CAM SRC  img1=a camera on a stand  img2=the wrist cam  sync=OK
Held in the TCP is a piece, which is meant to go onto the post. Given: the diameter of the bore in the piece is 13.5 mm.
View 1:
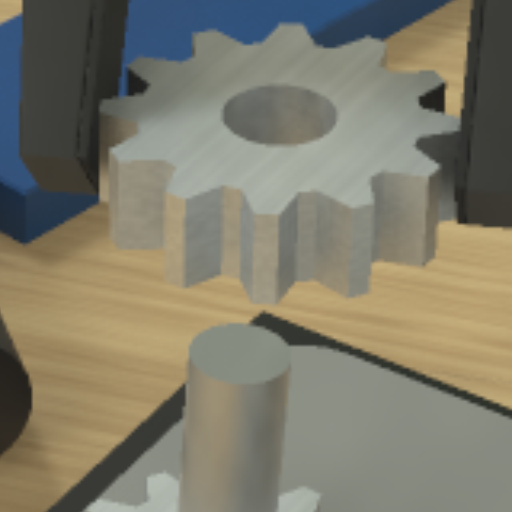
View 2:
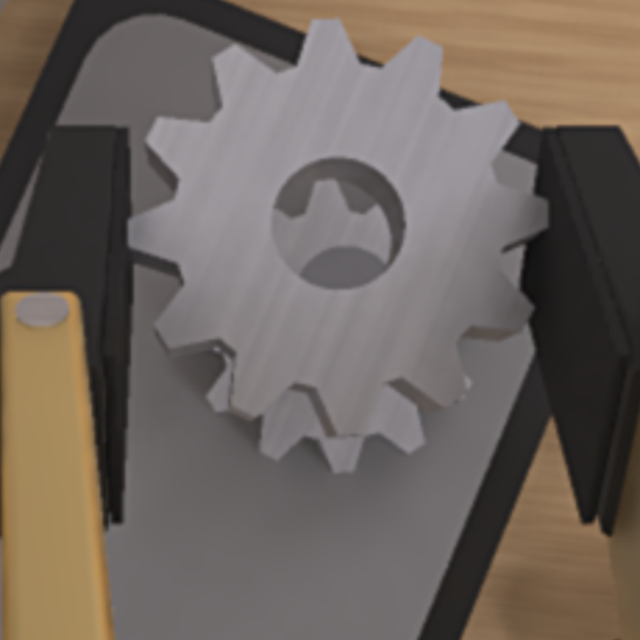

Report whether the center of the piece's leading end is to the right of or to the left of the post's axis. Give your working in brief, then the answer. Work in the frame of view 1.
Lower end at (277, 203), post at (240, 353)
Gap along the axis ≈ 25.0 mm
Pushed straight on, it lands at (262, 372)
Its miss has a component of 23.7 px to the right
Scale that way ≈ 8.12 px/mm
Offset = 23.7 / 8.12 = 2.9 mm
Answer: right
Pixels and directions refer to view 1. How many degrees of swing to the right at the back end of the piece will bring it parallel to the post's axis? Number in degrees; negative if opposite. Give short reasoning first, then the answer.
Lower end at (277, 203)
10 mm back along its center line: (279, 131)
If it were straight, that would be at (283, 132)
The difference has a component of 4.0 px to the left
At about 8.58 px/mm, that's 4.0 / 8.58 = 0.5 mm
Its back end leans asin(0.5 / 10) = 3° that way, so its lower end points to the right
Answer: 3
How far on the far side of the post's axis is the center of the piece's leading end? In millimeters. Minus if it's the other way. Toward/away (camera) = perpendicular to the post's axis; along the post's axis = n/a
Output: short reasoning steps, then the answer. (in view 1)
Lower end at (277, 203), post at (240, 353)
Gap along the axis ≈ 25.0 mm
Pushed straight on, it lands at (262, 372)
Its miss has a component of 16.8 px nearer to the camera
Scale that way ≈ 4.77 px/mm
Offset = 16.8 / 4.77 = 3.5 mm
Answer: -3.5
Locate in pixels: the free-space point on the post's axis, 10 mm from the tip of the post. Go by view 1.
(245, 287)
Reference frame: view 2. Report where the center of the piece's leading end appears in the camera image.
(328, 241)
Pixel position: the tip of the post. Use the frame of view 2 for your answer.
(346, 297)
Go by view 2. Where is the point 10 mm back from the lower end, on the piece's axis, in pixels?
(336, 226)
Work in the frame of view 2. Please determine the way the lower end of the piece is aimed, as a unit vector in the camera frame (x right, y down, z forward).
[0.00, 0.14, 0.99]
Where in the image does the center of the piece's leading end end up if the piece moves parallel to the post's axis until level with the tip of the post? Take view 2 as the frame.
(320, 270)
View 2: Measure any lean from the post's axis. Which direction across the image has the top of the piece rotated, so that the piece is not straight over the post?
Right
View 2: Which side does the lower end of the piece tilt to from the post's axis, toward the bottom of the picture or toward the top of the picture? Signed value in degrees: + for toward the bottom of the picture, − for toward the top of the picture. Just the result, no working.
0
